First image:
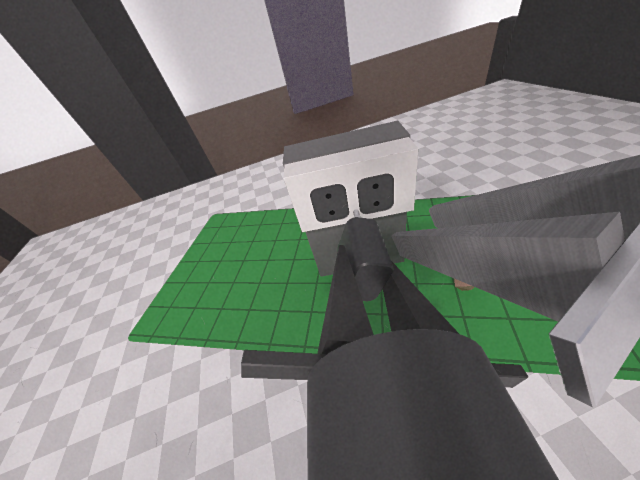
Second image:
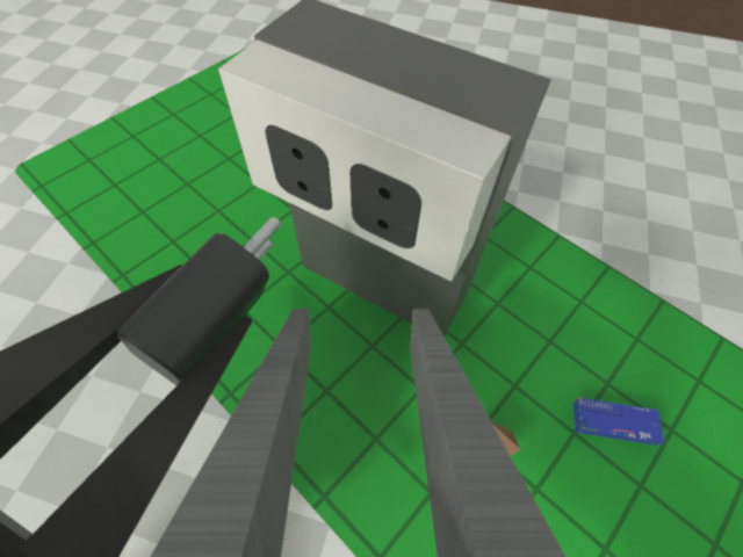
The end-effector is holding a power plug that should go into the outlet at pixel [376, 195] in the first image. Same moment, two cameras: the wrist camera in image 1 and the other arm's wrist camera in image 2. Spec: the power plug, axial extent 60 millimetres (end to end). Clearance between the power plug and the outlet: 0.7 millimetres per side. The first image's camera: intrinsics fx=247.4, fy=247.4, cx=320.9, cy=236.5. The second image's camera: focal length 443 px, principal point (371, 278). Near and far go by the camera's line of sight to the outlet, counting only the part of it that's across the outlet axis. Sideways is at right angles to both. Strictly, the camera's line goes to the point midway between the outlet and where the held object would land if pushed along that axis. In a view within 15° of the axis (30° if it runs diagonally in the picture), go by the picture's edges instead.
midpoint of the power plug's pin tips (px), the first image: (352, 220)
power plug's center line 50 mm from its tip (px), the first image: (364, 271)
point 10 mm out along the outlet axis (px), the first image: (378, 201)
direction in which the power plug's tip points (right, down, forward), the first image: [-0.07, -0.68, 0.73]
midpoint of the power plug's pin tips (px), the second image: (272, 231)
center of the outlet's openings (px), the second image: (383, 209)
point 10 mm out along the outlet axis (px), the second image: (371, 225)
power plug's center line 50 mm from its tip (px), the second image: (175, 337)
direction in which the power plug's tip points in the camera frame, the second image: [0.51, -0.72, 0.46]
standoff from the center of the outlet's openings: 37 mm
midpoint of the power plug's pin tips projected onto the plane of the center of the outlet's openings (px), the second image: (328, 171)
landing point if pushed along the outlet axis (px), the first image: (345, 194)
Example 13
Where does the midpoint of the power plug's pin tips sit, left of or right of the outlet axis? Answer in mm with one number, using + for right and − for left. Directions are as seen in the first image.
-25
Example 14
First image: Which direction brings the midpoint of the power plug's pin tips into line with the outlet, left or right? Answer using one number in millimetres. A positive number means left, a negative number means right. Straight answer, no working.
-25
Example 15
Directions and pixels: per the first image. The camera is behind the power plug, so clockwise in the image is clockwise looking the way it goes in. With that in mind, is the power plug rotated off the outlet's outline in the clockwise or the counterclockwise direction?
It's rotated off in the clockwise direction.
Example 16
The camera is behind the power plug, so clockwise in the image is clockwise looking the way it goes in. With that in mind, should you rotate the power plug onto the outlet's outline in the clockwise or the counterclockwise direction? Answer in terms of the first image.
Rotate it in the counterclockwise direction.
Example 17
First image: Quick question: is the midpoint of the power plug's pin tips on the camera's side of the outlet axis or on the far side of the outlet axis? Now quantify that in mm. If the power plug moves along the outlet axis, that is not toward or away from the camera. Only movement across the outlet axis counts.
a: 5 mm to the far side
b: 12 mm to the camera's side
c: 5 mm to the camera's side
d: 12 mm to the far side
b
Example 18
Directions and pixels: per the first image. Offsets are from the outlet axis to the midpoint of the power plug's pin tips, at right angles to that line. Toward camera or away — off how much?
12 mm toward the camera.
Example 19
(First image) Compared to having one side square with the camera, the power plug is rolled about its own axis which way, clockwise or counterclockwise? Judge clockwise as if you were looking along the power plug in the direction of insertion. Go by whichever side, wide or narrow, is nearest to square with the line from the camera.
clockwise
